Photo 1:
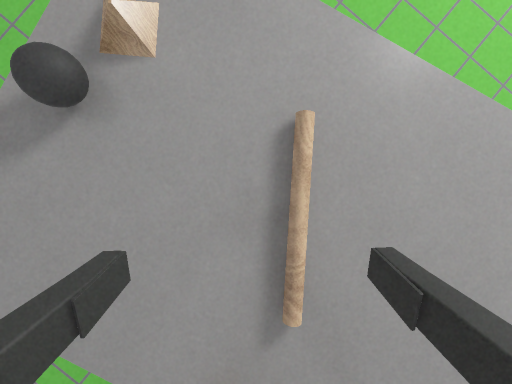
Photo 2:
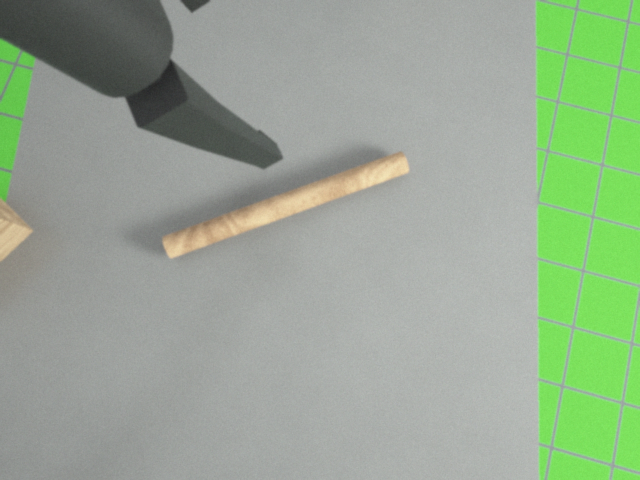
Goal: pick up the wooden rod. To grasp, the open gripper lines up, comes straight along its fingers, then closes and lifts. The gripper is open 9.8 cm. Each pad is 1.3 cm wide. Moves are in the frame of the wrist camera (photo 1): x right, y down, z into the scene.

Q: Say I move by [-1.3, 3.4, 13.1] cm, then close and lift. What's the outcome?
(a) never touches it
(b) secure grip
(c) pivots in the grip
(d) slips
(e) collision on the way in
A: e
